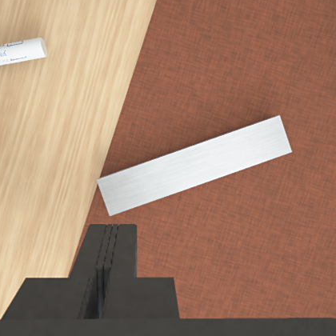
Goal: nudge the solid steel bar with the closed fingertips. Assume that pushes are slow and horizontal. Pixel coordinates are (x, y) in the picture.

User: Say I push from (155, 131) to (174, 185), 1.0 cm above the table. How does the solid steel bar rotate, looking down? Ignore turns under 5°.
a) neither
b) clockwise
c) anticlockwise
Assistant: c
